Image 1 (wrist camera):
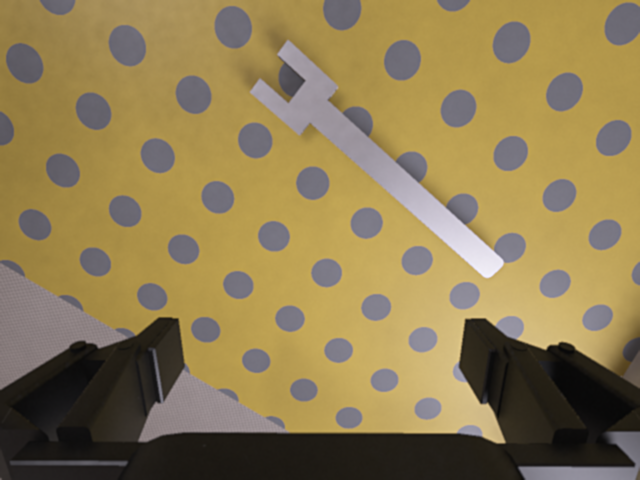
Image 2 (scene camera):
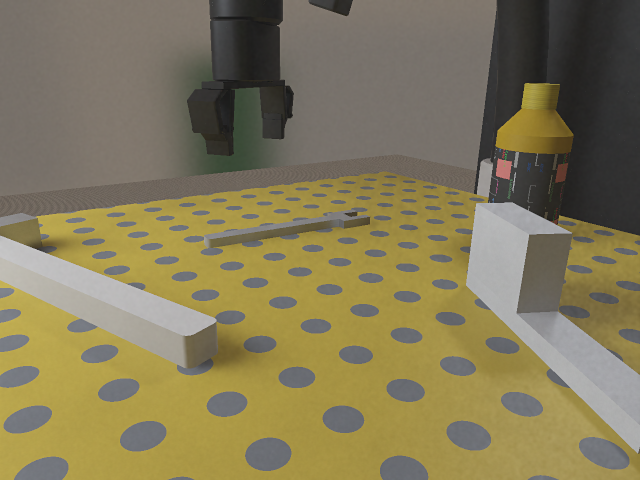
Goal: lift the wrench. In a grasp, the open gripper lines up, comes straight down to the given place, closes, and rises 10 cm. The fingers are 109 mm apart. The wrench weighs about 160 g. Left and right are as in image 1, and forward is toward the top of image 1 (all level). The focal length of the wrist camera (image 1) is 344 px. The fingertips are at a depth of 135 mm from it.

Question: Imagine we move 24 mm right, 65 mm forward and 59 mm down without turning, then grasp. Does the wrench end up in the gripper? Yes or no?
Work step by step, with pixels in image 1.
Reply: Open fingertips: [260, 161] and [478, 161]
Their height above the table: 13 mm
Way in: clear.
Between the pads: nothing. They close 5 mm short of it.
Answer: No

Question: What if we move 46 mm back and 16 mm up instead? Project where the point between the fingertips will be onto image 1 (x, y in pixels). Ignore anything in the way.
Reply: [321, 470]

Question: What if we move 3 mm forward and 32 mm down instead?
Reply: [321, 298]

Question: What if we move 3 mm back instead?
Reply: [321, 349]

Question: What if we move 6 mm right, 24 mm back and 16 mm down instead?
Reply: [335, 368]
